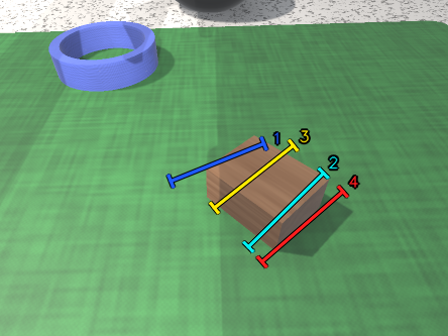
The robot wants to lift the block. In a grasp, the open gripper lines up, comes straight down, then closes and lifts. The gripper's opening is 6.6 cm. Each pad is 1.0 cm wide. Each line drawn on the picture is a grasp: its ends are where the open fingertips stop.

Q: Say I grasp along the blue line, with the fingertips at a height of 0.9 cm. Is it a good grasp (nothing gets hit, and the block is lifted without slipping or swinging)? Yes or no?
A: No
